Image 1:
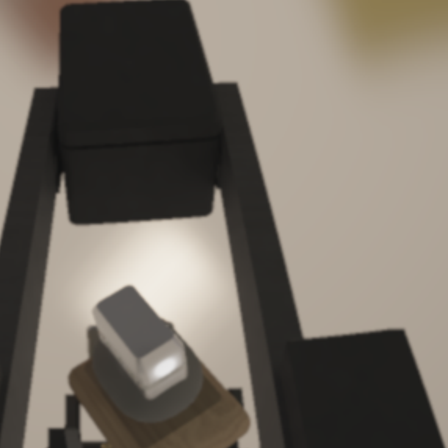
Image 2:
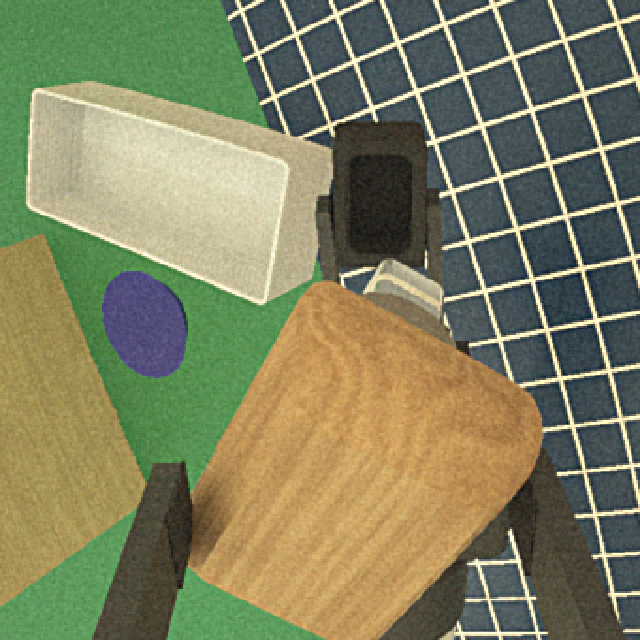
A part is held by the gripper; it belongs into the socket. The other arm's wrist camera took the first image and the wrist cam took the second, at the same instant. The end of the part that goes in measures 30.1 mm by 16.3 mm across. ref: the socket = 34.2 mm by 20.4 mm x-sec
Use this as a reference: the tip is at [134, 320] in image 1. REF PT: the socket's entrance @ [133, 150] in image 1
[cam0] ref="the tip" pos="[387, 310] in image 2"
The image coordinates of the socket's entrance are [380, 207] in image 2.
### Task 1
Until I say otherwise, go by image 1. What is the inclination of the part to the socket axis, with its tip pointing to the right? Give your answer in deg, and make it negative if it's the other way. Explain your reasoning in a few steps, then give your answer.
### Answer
Tip at [134, 320]
50 mm back along its center line: [152, 389]
If it were straight, that would be at [134, 391]
The difference has a component of 18.0 px to the right
At about 2.83 px/mm, that's 18.0 / 2.83 = 6.4 mm
Its back end leans asin(6.4 / 50) = 7° that way, so its tip points to the left
Final answer: -7
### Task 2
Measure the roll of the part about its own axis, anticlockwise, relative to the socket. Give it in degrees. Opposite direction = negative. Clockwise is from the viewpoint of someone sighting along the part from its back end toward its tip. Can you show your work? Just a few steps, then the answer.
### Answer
Across its tip, its midline runs from [114, 331] to [152, 308]
Matched to the socket, that would run from [111, 323] to [156, 316]
So it's rolled about 28° clockwise
Final answer: -28
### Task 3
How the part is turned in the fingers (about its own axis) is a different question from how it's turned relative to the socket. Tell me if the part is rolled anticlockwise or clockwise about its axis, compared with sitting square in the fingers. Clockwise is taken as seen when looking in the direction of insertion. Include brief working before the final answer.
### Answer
Across its tip, its midline runs from [114, 331] to [152, 308]
Square in the fingers, that would run from [111, 322] to [156, 317]
So it's rolled about 30° clockwise
Final answer: Clockwise
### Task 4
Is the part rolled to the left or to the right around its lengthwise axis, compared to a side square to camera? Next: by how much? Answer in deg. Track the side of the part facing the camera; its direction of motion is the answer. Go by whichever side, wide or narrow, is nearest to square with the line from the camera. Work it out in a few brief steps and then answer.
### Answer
Across its tip, its midline runs from [114, 331] to [152, 308]
Square to the camera, that would run from [112, 325] to [156, 314]
So it's rolled about 20° to the right
Final answer: Right, 20°
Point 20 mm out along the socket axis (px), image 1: [134, 208]
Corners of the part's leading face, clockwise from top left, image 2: [388, 257], [437, 285], [386, 360], [340, 335]
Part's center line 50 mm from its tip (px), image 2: [360, 429]
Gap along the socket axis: 69.4 mm
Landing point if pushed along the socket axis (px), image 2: [382, 211]
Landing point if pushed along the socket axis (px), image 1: [131, 155]
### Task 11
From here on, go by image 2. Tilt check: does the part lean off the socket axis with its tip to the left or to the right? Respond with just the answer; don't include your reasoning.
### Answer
Right
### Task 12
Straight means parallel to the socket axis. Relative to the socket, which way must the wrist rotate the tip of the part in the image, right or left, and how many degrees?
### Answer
Left, 7 degrees
